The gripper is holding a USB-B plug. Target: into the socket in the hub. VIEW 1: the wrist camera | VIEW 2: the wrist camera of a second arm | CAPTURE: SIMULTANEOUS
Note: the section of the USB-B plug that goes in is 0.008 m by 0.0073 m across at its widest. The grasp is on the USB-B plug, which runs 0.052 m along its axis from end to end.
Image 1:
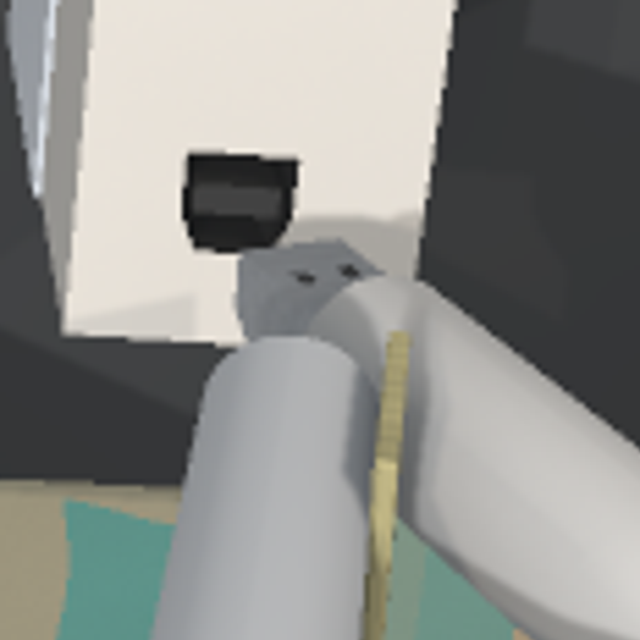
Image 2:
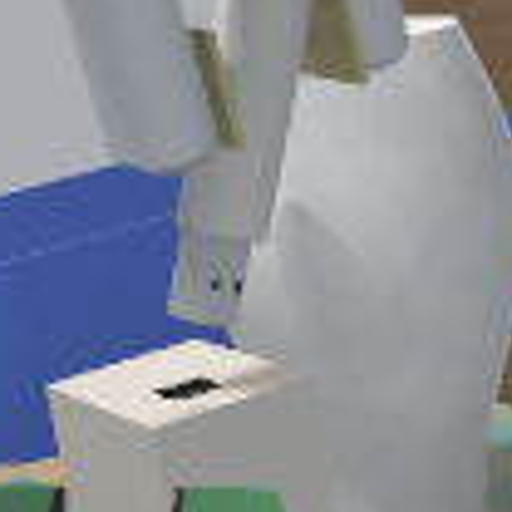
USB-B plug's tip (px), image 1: [283, 290]
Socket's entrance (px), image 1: [238, 204]
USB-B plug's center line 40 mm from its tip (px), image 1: [594, 553]
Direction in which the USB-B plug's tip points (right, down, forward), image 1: [-0.47, -0.47, 0.75]
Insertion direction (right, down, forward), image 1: [-0.13, -0.44, 0.89]
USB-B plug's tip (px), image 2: [204, 322]
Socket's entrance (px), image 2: [189, 389]
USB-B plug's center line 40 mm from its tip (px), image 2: [258, 33]
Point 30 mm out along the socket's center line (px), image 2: [153, 178]
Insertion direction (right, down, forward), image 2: [0.15, 0.93, 0.32]
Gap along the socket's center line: 0.95 cm
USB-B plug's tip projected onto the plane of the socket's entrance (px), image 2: [215, 387]
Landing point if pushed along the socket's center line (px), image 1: [267, 245]
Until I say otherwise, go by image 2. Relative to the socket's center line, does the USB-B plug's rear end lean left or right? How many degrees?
Right, 20°
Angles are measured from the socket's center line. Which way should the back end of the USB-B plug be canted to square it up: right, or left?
It should be canted left.
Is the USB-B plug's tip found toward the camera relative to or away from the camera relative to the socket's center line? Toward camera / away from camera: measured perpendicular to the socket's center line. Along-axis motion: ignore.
Toward
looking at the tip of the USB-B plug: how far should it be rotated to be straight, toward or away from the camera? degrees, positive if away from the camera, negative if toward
+8°
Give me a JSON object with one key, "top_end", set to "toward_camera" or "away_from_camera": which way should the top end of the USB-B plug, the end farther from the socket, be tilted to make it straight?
{"top_end": "toward_camera"}
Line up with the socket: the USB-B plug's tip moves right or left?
Left
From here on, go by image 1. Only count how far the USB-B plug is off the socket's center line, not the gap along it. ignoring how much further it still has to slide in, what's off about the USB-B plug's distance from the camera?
it's too far
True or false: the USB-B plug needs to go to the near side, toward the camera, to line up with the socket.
True
